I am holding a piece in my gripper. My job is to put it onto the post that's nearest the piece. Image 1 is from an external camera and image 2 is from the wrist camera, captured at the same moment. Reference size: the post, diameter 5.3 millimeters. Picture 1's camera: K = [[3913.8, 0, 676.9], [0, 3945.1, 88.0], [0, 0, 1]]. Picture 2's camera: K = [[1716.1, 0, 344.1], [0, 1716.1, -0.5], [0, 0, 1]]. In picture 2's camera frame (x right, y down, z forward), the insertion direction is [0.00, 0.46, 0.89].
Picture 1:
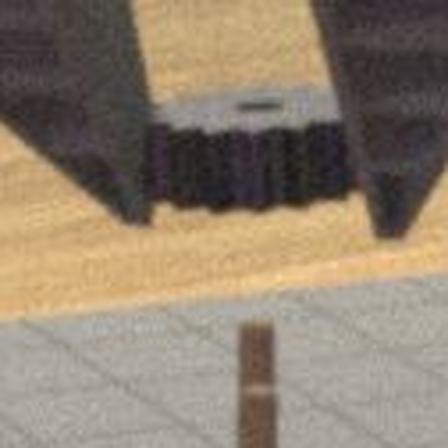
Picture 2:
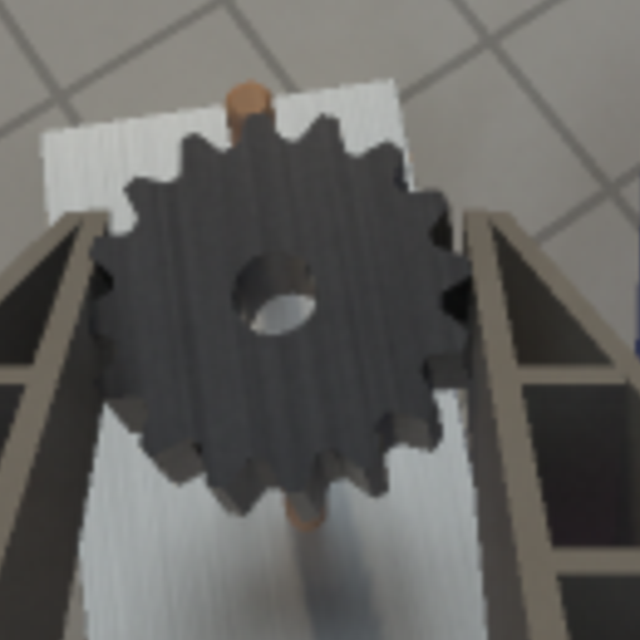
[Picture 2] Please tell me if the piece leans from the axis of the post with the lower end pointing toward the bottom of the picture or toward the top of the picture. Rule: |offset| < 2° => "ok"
ok

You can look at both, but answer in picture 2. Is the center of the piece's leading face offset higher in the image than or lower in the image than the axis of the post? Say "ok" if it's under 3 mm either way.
ok
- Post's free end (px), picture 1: (258,389)
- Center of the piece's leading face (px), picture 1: (264,188)
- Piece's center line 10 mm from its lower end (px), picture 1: (260,114)
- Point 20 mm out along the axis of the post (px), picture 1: (262,244)
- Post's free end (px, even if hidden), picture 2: (297,414)
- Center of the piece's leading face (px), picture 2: (290,332)
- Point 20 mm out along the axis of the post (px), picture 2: (291,359)
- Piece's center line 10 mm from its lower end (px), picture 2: (276,296)
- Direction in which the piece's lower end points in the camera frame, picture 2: [0.09, 0.46, 0.88]
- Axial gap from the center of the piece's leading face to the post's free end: 0.0277 m
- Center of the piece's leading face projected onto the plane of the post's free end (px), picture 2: (298,412)
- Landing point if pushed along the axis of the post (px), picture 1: (260,389)

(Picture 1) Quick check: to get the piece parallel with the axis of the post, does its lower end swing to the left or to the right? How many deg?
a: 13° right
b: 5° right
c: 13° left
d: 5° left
d

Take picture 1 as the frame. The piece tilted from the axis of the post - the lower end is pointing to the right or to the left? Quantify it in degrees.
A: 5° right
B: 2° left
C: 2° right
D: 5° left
A
